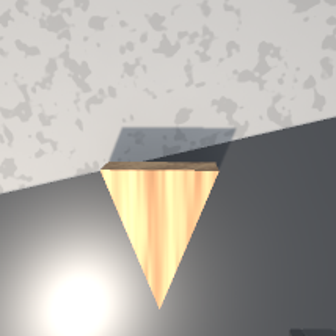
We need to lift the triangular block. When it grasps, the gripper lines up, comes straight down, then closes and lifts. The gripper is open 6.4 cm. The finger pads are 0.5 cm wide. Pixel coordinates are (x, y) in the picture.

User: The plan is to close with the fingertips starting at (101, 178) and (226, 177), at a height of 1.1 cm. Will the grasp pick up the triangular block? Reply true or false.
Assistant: true
